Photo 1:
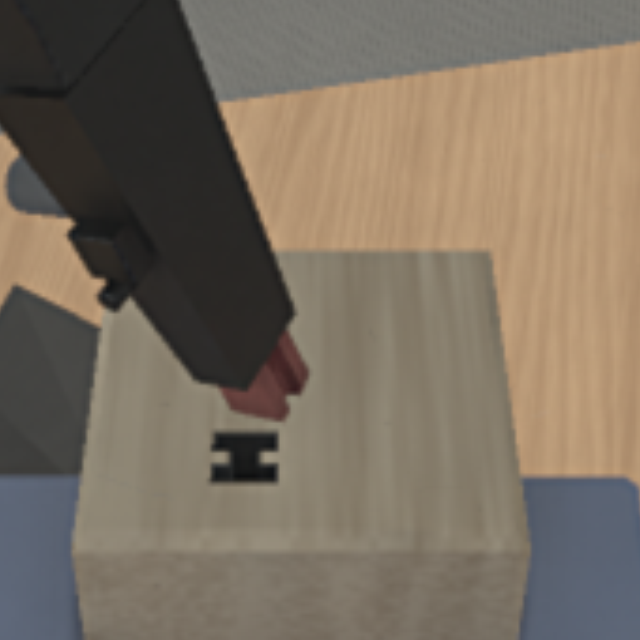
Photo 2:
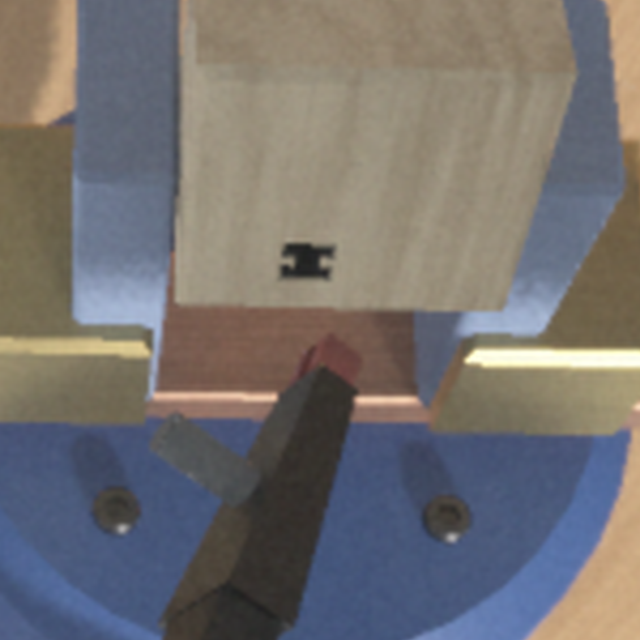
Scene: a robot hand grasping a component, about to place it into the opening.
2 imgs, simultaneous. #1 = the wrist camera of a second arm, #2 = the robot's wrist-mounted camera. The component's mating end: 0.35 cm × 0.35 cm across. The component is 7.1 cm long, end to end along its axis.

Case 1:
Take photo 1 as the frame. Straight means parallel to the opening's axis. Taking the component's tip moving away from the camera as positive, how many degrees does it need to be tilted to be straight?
2°
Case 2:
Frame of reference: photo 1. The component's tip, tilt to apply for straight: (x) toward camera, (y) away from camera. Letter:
y
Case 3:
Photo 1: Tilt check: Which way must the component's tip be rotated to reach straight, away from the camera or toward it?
The tip must be rotated 2° away from the camera.
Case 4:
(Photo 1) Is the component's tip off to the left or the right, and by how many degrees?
The right, 20°
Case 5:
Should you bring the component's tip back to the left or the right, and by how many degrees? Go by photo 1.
The left, 20°
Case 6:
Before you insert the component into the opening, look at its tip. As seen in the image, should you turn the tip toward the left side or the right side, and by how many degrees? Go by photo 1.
The left side, 20 degrees
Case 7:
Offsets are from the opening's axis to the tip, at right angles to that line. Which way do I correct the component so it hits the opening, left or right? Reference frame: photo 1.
left
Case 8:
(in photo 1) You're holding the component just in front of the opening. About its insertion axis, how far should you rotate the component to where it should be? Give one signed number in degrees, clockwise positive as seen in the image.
-29°
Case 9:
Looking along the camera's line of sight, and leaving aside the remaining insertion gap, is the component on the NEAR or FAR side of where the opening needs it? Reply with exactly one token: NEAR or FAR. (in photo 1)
NEAR
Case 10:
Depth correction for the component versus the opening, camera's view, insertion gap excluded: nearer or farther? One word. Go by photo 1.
farther
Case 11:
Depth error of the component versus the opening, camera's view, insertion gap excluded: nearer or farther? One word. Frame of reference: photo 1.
nearer
